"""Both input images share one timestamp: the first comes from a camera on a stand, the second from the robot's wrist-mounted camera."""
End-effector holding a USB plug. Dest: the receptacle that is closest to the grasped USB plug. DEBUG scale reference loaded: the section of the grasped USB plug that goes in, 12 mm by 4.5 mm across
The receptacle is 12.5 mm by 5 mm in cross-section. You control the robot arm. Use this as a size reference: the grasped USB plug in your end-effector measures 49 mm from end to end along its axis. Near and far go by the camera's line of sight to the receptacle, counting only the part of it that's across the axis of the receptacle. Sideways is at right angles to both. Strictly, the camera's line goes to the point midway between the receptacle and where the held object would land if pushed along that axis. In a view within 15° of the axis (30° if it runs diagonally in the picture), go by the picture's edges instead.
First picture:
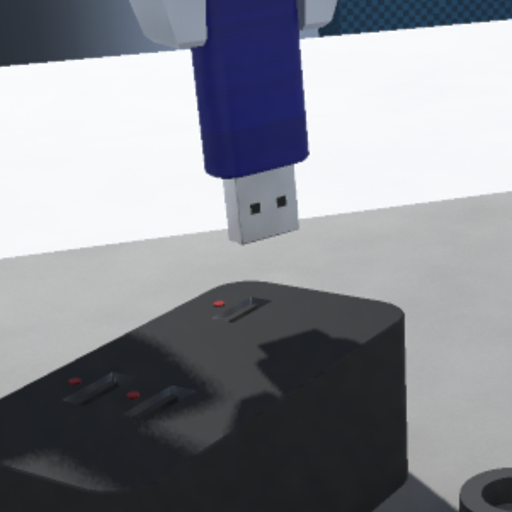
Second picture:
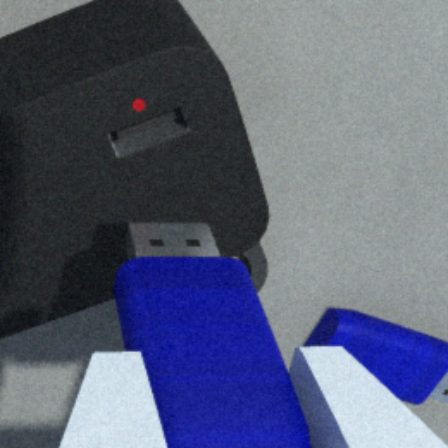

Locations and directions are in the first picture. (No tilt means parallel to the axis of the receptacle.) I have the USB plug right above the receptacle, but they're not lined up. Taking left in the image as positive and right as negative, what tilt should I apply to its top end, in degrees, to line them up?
-2°
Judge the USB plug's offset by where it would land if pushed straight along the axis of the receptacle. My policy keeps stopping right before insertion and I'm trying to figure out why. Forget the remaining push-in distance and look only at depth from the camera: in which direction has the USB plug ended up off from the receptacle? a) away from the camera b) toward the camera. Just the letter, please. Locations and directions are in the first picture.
b
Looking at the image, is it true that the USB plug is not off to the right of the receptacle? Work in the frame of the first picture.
No
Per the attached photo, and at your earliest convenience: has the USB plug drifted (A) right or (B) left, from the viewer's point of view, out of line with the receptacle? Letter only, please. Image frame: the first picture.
A
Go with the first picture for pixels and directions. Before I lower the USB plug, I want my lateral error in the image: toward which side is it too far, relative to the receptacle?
The right.
